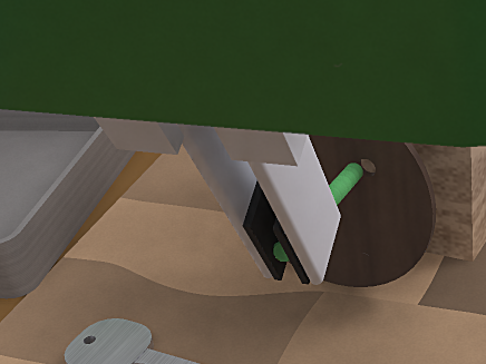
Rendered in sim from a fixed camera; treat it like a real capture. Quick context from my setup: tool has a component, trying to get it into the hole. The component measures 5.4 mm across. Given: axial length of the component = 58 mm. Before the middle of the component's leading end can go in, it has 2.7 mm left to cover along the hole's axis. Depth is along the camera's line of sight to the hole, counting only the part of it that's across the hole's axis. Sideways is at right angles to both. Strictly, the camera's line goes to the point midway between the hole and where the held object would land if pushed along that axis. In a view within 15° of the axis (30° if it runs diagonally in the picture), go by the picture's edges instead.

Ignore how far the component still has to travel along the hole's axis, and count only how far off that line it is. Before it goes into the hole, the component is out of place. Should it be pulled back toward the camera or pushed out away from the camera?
Pulled back

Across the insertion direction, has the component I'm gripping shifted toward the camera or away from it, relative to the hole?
It has shifted away from the camera.
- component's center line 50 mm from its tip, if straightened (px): (269, 266)
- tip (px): (354, 171)
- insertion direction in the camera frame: [0.47, -0.55, 0.69]
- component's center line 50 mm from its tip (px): (294, 238)
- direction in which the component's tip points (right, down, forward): [0.34, -0.42, 0.84]

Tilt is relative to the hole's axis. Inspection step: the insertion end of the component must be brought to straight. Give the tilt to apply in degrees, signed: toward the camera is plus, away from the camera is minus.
14°

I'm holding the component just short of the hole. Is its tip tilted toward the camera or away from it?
Away from the camera.
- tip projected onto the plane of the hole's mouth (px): (358, 166)
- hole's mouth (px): (366, 167)
